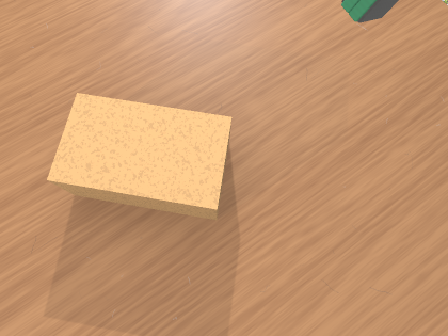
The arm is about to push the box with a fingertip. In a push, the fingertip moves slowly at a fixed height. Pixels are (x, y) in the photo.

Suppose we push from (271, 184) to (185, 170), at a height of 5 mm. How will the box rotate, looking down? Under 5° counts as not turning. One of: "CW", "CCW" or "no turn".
no turn
